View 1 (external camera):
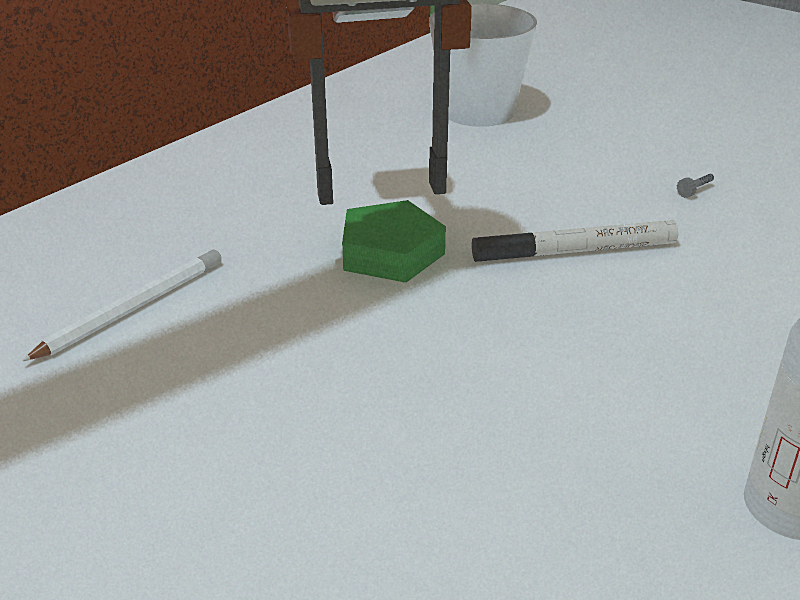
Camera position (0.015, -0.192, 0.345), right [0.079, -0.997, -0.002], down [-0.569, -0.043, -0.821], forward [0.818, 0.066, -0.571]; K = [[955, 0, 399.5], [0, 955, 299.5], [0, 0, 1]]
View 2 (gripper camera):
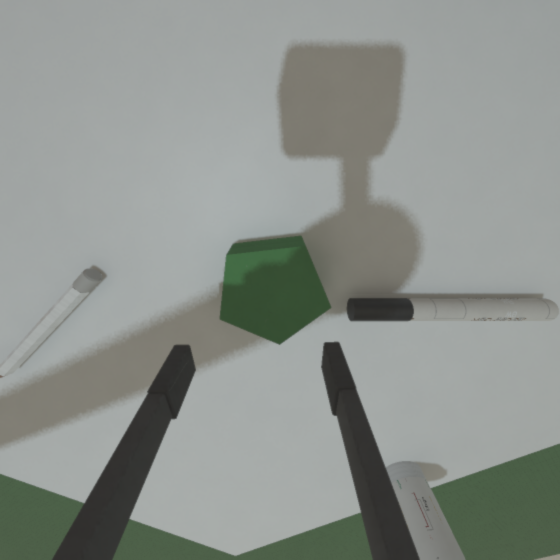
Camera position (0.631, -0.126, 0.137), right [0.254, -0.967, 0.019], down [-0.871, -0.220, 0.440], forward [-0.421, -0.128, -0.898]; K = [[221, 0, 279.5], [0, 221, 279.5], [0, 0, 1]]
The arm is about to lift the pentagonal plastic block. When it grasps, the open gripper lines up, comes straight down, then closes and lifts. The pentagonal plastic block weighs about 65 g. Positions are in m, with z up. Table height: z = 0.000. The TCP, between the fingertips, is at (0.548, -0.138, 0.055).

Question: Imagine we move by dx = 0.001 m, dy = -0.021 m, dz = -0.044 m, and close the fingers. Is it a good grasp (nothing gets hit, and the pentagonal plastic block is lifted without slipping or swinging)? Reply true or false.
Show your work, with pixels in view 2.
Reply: Open fingertips: (246, 313) and (338, 311)
Their height above the table: 0.010 m
Way in: a finger hits the pentagonal plastic block at (232, 312).
Answer: false
